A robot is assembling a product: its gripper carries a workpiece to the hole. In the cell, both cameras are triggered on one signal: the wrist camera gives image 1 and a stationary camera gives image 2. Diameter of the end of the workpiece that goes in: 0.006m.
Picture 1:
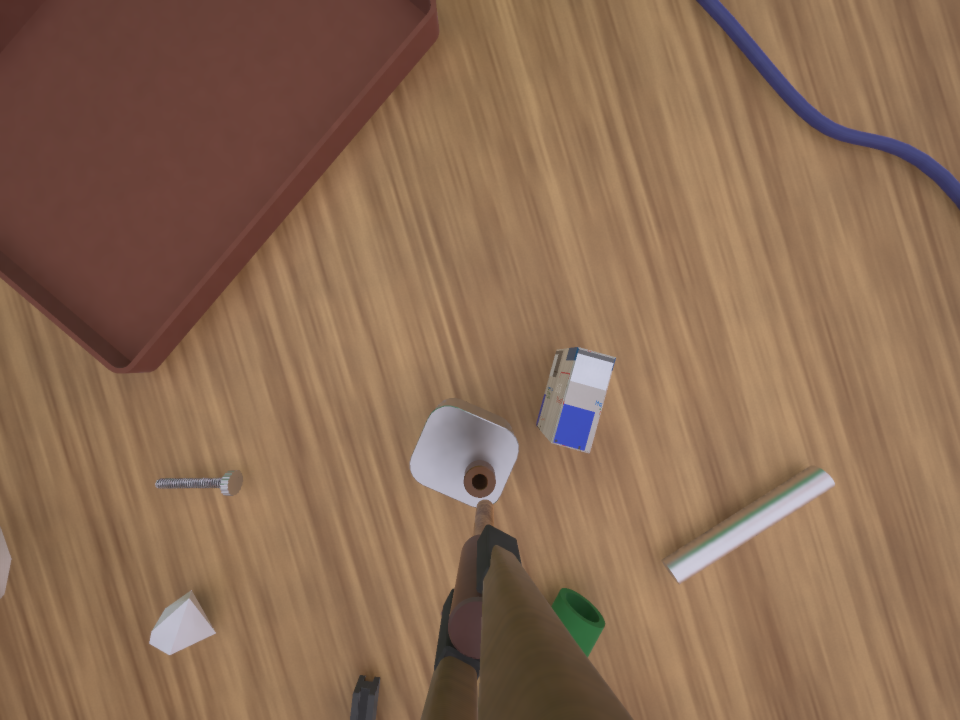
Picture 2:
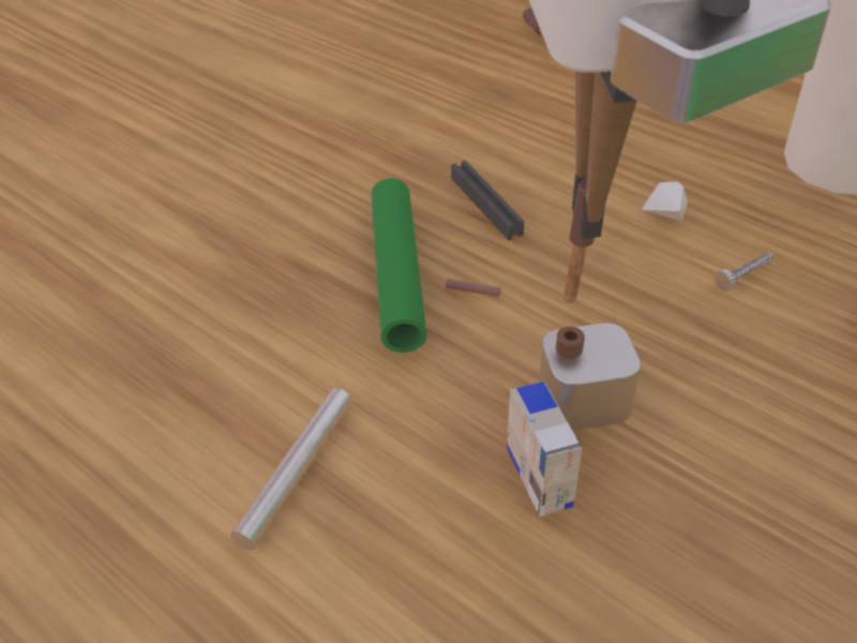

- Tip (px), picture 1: (485, 508)
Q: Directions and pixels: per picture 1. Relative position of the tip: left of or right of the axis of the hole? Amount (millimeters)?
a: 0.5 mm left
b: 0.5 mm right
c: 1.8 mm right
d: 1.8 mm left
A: c
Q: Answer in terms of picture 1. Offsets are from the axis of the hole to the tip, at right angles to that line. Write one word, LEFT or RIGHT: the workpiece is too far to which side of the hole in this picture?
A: RIGHT
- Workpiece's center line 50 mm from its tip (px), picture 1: (480, 592)
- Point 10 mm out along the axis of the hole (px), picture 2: (572, 319)
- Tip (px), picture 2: (569, 298)
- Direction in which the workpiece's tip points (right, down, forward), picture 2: [-0.04, 0.71, 0.71]
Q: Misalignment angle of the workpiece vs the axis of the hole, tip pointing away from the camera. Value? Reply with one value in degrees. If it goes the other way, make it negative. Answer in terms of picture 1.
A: 3.0
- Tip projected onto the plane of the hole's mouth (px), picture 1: (484, 486)
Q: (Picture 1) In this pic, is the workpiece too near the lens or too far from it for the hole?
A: Too far
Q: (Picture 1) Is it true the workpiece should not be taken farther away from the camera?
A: Yes
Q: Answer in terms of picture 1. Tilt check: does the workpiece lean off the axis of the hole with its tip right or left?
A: Right
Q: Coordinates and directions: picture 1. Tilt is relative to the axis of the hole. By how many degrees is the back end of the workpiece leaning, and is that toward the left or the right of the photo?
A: 1.9°, toward the left.
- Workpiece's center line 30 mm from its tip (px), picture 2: (580, 246)
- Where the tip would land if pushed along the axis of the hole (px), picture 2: (565, 334)
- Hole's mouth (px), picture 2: (570, 335)
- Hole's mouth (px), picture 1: (479, 482)
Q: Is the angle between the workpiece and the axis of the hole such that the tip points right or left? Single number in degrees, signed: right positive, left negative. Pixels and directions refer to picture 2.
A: -3.5
